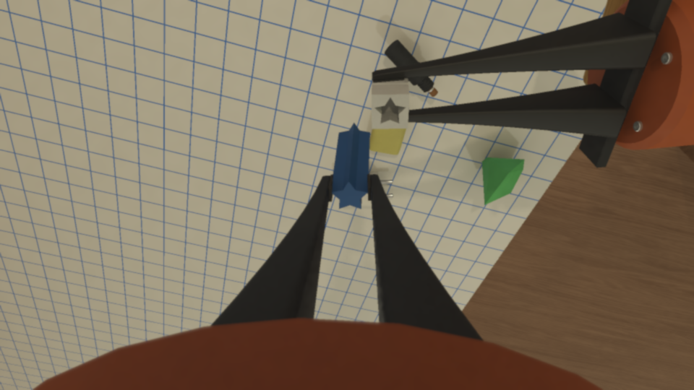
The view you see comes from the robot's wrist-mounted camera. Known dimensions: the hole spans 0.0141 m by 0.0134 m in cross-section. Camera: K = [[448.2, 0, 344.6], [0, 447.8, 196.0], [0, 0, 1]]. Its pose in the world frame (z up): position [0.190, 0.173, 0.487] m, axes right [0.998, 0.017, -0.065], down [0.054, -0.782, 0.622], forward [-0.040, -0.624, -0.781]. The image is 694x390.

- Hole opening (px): (390, 112)
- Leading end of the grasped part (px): (354, 136)
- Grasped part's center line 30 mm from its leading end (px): (350, 180)
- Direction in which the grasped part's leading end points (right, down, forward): [0.06, -0.63, 0.77]
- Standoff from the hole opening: 23 mm
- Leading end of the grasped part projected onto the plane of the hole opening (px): (356, 109)

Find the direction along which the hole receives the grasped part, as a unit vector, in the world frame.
[0.00, 0.02, -1.00]

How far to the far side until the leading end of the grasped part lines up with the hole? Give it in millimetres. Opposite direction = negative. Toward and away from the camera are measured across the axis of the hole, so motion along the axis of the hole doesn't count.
1

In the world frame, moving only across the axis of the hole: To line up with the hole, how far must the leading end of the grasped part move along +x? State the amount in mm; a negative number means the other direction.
15

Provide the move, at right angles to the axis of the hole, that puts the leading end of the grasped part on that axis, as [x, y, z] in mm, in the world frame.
[15.1, -0.5, -0.1]

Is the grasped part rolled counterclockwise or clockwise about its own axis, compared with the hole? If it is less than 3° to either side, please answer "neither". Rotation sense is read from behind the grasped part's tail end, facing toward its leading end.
neither

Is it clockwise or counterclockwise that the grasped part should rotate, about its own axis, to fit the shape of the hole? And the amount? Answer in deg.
0.0°

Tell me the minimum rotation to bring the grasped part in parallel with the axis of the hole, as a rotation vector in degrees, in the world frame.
[0, 0, 0]

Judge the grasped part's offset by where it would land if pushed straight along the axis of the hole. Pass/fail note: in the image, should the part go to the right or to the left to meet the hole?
To the right

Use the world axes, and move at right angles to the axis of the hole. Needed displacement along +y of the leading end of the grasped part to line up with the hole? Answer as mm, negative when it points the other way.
0
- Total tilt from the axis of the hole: 0.3°
